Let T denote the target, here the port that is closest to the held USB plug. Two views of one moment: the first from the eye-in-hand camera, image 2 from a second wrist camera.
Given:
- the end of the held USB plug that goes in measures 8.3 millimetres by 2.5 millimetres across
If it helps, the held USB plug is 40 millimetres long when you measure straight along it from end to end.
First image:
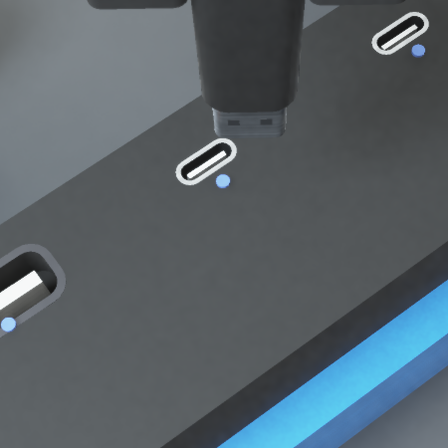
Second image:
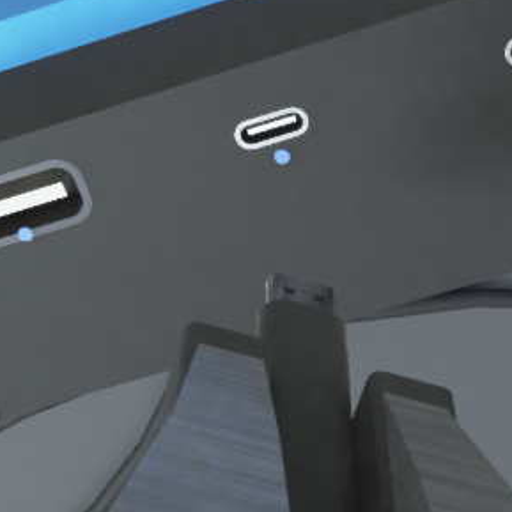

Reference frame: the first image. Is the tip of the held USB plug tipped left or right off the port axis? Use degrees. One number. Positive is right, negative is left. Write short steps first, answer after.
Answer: Tip at [250, 129]
10 mm back along its center line: [249, 73]
If it were straight, that would be at [249, 73]
The difference has a component of 0.0 px right
At about 9.61 px/mm, that's 0.0 / 9.61 = 0.0 mm
Its tail end leans asin(0.0 / 10) = 0° that way
=> 0
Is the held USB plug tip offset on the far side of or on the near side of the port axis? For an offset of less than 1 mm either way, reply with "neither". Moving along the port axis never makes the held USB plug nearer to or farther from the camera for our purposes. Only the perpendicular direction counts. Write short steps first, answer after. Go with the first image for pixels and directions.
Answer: The first image: tip at [250, 129], port at [206, 161]
The second image: tip at [300, 287], port at [271, 128]
Let g be the gap along the axis, d the offset away from the first image's camera, and s the offset to the right in the first image
s ≈ 6.0 mm
In the first image it looks 3.0 mm out along the axis: 0.53 g + 0.85 d - 0.04 s = 3.0
In the second image it looks 18.4 mm out along the axis: 0.46 g - 0.87 d + 0.17 s = 18.4
Solving: g = 20.6 mm, d = -9.1 mm
=> Near side
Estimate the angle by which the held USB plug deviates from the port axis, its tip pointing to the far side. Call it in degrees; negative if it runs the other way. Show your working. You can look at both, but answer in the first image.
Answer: If it were straight, the held USB plug would be seen about 34° from end-on
It's seen about 34° from end-on
Its tail end leans 34 - 34 = 0°
=> 0
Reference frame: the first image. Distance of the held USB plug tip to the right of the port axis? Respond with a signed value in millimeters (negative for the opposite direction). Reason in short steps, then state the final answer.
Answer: Tip at [250, 129], port at [206, 161]
Gap along the axis ≈ 20.6 mm
Pushed straight in, it lands at [251, 214]
Its miss has a component of 41.2 px right
Scale that way ≈ 6.87 px/mm
Offset = 41.2 / 6.87 = 6.0 mm
=> +6.0
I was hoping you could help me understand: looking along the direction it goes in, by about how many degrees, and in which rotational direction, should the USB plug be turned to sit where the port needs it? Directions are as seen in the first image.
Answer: 36° counterclockwise
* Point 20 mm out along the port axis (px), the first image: [195, 71]
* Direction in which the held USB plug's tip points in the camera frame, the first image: [0.02, 0.25, 0.97]
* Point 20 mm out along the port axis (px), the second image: [268, 208]
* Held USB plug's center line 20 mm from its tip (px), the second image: [302, 399]
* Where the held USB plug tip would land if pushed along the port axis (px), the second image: [300, 196]
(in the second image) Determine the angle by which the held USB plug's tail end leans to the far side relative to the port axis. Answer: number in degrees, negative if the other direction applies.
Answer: 0
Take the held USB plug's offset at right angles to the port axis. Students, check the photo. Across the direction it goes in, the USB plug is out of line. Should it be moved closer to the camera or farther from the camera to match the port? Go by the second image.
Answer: Closer
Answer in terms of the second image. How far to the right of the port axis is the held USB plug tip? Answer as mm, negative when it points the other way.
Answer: +3.9
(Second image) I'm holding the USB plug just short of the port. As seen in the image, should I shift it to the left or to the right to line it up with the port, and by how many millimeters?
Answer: To the left, 3.9 mm
